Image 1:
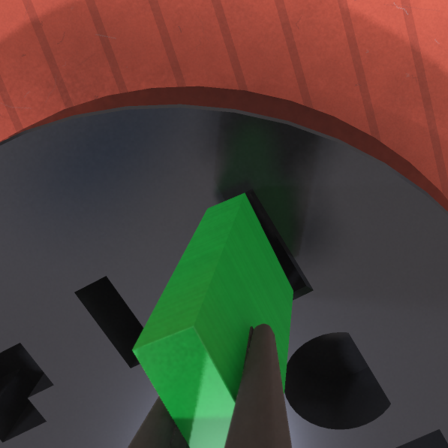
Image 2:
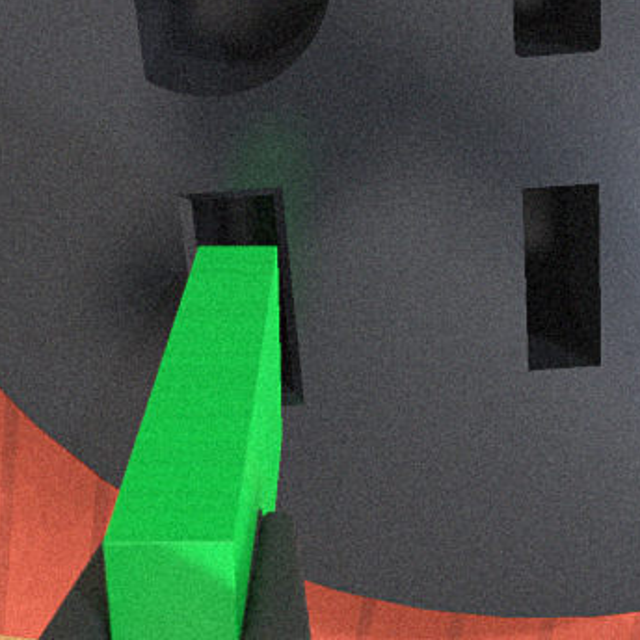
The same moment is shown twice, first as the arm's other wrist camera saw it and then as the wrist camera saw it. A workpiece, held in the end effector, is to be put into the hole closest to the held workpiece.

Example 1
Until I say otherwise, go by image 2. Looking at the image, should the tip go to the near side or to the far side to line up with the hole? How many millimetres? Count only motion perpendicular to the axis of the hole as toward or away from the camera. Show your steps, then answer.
Image 2: tip at [241, 344], hole at [243, 302]
Image 1: tip at [251, 250], hole at [260, 252]
Let g be the gap along the axis, d the offset away from image 2's camera, and s the offset to the right in image 2
s ≈ 1.6 mm
In image 2 it looks 7.7 mm out along the axis: 0.41 g + 0.91 d - 0.01 s = 7.7
In image 1 it looks -0.3 mm out along the axis: 0.44 g - 0.84 d + 0.32 s = -0.3
Solving: g = 7.7 mm, d = 5.0 mm
So: Near side, 5.0 mm

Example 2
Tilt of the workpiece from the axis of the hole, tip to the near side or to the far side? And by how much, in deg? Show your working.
If it were straight, the workpiece would be seen about 26° from end-on
It's seen about 28° from end-on
Its back end leans 28 - 26 = 2° to the far side, so its tip points to the near side
So: Near side, 2°

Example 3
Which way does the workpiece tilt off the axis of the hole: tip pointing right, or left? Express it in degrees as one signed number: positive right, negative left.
-1

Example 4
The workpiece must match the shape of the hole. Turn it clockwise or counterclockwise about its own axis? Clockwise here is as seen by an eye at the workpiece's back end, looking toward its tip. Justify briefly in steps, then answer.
Across its tip, its midline runs from [204, 344] to [279, 344]
Matched to the hole, that would run from [204, 347] to [279, 341]
So it's rolled about 5° clockwise
So: Counterclockwise

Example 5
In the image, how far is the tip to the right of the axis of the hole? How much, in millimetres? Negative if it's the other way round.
1.6

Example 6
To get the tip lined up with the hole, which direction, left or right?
Left
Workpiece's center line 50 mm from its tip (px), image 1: [230, 326]
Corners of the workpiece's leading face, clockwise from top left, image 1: [207, 208], [244, 192], [293, 290], [257, 305]
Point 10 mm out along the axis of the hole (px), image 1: [258, 265]
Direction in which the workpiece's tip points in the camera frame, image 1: [0.02, -0.27, 0.96]
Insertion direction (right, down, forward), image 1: [0.00, -0.30, 0.95]
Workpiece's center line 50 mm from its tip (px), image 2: [212, 503]
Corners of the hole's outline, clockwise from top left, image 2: [189, 204], [272, 197], [293, 396], [215, 401]
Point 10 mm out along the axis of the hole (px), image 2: [237, 324]
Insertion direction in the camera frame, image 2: [0.00, -0.30, 0.95]
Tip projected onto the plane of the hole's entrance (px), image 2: [245, 327]
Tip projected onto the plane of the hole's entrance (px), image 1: [253, 241]

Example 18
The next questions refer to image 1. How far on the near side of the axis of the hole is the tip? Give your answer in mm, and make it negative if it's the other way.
4.1

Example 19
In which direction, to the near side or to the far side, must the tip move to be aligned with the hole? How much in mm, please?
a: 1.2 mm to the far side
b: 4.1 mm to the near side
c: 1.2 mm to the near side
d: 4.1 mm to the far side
d
